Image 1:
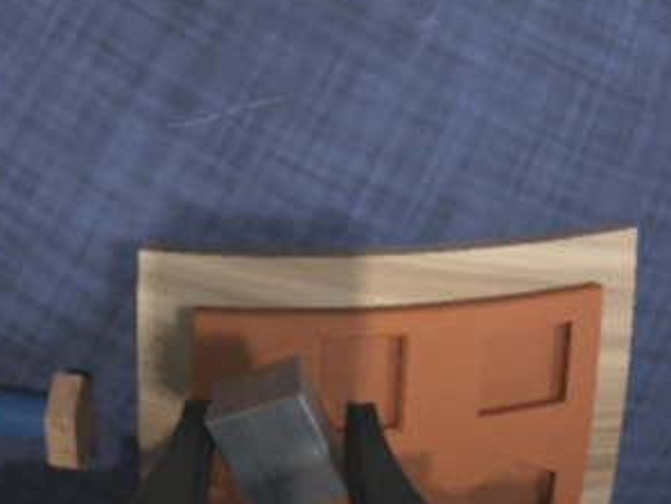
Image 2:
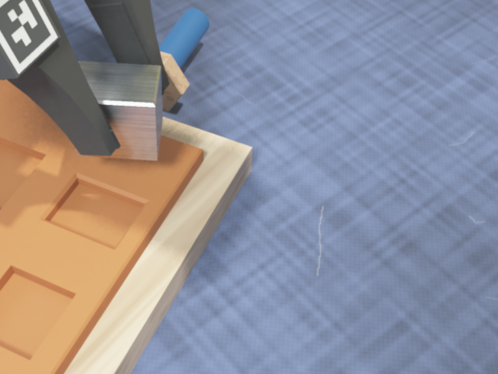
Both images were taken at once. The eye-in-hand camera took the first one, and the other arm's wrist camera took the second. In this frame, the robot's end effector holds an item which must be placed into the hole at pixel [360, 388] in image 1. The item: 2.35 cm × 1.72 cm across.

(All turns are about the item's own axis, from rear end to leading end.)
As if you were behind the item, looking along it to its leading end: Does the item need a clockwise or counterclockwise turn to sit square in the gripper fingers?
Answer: clockwise

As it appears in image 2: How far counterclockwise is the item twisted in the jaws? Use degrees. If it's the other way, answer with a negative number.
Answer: +23

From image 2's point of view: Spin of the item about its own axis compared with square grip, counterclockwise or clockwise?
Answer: counterclockwise

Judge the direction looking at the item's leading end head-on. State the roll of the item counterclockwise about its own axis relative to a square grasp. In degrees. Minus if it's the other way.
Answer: -23
